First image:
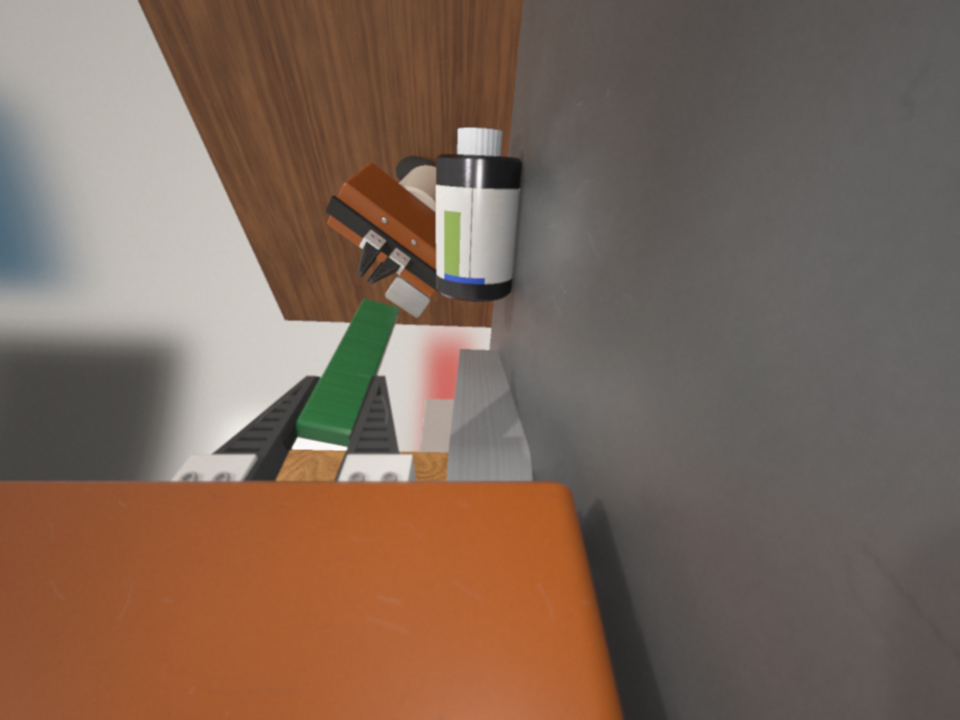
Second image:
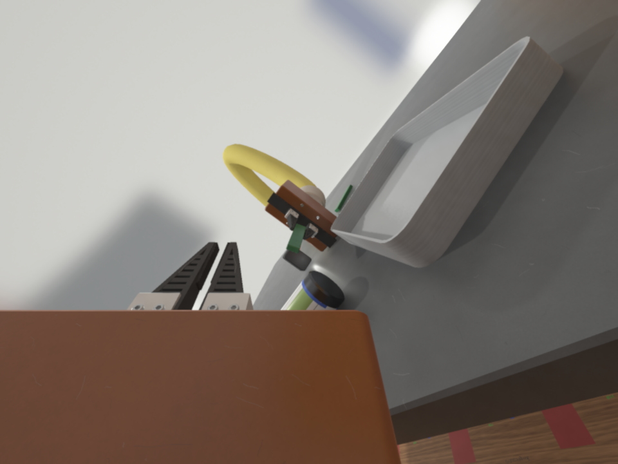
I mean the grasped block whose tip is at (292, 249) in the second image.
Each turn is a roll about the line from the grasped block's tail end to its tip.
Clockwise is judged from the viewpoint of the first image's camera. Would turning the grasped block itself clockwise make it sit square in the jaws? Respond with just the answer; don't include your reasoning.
No
